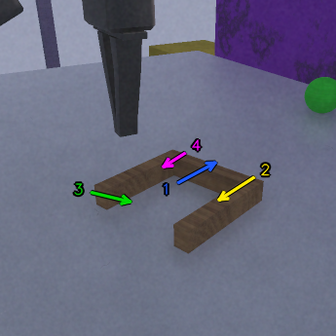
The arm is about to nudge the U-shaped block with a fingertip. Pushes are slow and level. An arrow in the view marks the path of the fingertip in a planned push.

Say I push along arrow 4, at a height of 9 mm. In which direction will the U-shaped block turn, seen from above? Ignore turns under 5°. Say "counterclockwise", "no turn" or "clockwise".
counterclockwise
